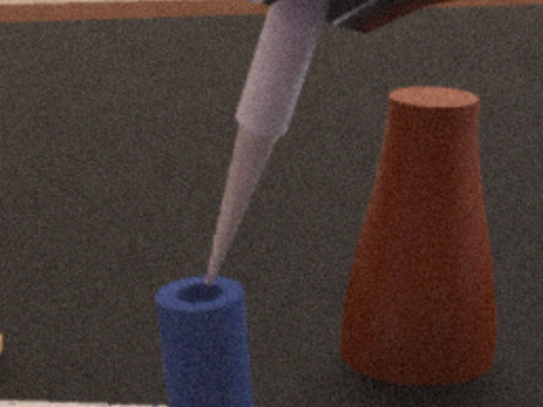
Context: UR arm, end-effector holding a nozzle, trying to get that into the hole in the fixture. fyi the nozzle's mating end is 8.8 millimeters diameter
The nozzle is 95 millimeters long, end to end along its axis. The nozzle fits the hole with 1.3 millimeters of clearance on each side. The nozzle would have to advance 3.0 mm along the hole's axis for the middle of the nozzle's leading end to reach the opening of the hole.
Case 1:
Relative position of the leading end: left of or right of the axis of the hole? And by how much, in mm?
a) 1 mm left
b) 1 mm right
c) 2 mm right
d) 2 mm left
c
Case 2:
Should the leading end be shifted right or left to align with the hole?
left
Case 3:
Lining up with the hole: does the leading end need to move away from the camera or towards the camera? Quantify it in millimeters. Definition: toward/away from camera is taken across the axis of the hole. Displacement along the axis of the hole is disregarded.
away, 1 mm
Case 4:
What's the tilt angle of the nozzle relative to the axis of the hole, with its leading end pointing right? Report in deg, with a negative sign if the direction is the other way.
-20
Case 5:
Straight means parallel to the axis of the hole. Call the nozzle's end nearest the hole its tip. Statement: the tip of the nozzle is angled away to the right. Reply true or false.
false
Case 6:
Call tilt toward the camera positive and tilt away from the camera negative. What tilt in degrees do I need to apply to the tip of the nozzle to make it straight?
+13°
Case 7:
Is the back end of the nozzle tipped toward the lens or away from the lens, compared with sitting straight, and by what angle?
Toward the lens, 13°
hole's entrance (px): (199, 293)
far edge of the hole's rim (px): (198, 283)
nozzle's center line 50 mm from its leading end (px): (270, 95)
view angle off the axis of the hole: 67 degrees
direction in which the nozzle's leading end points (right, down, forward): [-0.31, 0.75, 0.59]
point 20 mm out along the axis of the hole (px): (191, 212)
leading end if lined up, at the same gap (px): (198, 281)
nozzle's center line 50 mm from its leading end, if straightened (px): (188, 70)
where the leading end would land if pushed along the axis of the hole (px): (210, 294)
